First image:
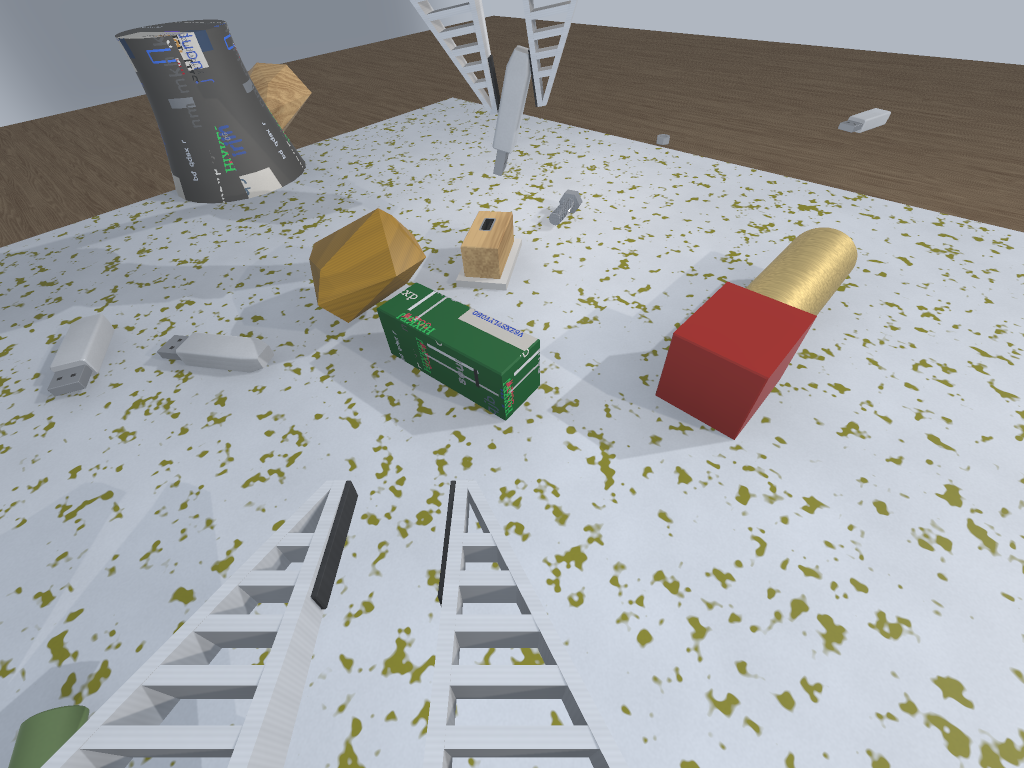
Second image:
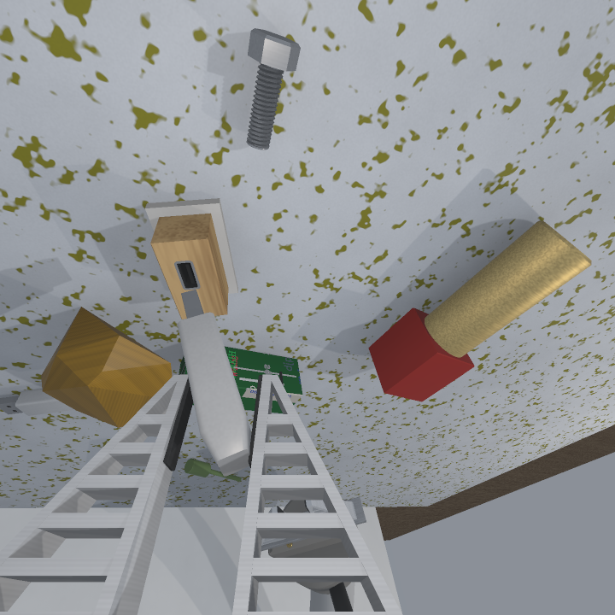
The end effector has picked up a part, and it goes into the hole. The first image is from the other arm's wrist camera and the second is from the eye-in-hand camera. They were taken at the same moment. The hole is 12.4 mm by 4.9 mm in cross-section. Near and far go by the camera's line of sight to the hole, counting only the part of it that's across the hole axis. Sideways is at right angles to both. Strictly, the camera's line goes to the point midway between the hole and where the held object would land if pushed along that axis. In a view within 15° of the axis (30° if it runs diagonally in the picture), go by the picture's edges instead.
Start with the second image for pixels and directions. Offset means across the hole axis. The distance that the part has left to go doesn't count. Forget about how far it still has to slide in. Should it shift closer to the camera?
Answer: No
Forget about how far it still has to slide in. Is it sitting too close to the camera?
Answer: Yes
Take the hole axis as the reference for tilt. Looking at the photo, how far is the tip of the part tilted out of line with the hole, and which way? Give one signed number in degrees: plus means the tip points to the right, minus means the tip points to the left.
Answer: -14°
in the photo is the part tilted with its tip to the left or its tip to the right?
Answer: left
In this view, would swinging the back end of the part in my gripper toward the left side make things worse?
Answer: No
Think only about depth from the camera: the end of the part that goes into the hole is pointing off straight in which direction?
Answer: Away from the camera
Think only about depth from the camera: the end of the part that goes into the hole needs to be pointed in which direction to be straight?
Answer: Toward the camera
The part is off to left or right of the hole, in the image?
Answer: Right
